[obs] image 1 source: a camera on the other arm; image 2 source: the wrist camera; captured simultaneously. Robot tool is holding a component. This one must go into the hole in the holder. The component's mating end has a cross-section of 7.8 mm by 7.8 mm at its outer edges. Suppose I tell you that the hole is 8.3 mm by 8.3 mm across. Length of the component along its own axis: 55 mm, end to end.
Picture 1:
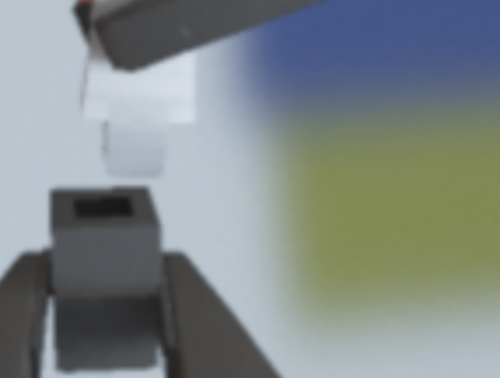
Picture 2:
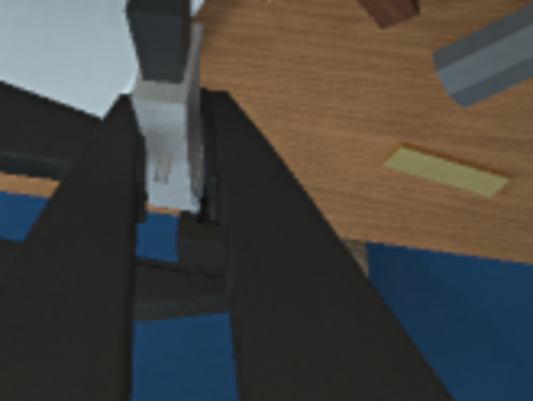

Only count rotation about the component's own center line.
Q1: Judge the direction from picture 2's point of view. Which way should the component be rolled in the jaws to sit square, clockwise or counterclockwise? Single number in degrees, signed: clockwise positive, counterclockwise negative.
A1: -12
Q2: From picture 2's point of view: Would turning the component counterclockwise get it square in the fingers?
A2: Yes
